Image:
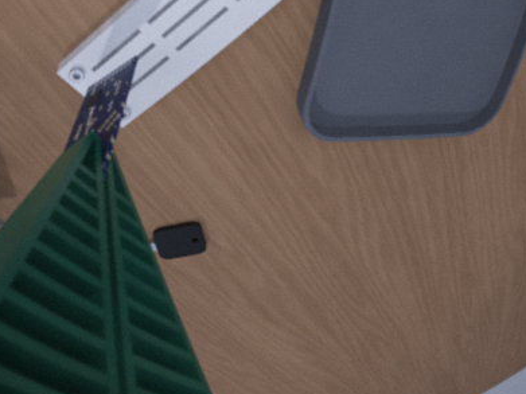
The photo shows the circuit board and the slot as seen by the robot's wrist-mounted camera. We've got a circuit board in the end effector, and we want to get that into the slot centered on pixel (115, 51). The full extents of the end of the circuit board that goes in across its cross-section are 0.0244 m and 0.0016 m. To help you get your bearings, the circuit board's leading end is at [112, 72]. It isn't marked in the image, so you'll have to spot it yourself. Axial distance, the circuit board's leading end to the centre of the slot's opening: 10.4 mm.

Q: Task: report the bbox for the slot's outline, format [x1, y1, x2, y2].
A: [90, 28, 141, 72]
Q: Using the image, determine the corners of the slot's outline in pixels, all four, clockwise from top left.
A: [90, 69], [138, 28], [141, 32], [94, 72]
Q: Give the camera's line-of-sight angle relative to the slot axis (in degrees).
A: 28
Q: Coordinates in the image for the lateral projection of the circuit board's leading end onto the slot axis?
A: [114, 65]
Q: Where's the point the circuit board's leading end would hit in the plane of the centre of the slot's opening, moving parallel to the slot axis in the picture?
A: [113, 58]
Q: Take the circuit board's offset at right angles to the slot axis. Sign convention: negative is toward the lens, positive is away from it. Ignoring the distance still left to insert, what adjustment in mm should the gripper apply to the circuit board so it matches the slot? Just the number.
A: -3.3
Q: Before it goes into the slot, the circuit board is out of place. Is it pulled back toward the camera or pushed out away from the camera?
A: Pushed out
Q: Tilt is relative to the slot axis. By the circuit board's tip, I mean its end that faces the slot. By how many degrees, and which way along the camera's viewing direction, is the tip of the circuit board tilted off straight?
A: 9° toward the camera
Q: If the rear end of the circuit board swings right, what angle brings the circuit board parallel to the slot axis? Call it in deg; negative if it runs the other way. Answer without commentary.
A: 9
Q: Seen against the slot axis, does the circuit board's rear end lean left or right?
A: left
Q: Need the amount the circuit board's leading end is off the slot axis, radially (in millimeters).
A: 3.3
